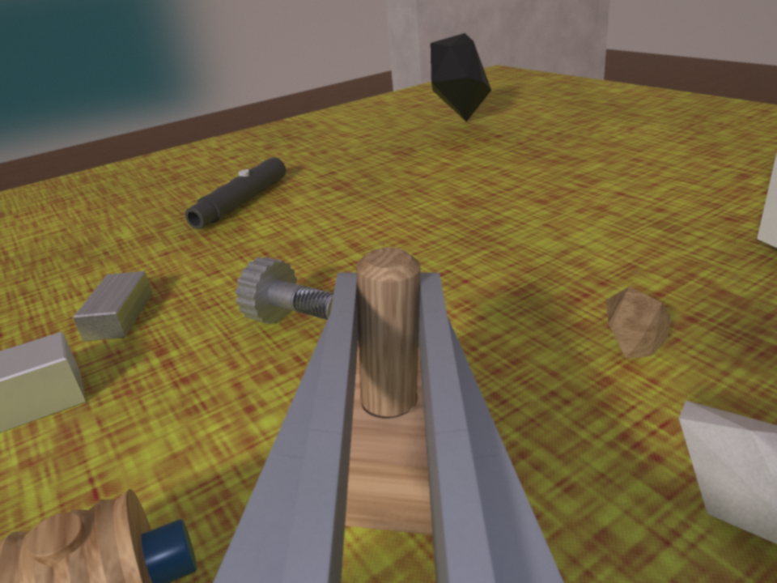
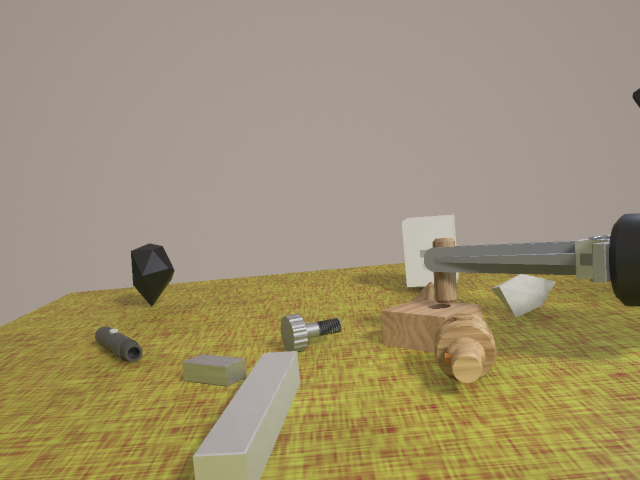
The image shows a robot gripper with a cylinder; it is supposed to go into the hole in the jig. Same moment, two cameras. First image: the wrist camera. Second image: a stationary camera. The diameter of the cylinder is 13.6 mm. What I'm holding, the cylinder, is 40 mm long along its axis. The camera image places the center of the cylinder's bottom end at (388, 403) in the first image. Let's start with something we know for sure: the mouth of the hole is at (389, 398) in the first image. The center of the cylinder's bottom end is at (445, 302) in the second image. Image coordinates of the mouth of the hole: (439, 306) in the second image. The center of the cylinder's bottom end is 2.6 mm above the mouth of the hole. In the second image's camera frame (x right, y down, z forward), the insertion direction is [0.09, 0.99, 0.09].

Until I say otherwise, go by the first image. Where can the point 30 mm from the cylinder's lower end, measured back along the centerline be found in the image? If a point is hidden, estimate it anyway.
(388, 297)
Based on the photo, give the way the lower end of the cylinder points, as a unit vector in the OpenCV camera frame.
[0.00, 0.86, 0.50]
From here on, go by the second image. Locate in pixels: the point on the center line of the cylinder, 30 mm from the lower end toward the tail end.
(444, 253)
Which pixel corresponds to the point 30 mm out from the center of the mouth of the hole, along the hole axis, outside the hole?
(435, 258)
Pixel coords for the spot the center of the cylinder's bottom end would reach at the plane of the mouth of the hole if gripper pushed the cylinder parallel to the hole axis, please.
(446, 306)
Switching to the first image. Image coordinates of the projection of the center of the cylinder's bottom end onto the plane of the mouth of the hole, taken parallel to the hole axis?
(389, 411)
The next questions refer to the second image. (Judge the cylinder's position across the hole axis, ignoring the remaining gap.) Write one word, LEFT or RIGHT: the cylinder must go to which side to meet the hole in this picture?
LEFT
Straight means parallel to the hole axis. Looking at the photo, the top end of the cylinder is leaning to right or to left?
right
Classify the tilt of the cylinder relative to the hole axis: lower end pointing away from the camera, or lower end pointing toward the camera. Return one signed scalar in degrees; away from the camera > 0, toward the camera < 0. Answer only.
-5.1
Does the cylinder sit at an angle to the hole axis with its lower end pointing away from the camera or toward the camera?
Toward
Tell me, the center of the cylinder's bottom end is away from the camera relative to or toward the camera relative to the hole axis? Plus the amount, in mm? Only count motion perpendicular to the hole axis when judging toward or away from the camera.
Toward, 2.0 mm
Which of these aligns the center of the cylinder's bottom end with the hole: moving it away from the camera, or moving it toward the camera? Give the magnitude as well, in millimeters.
Away, 2.0 mm
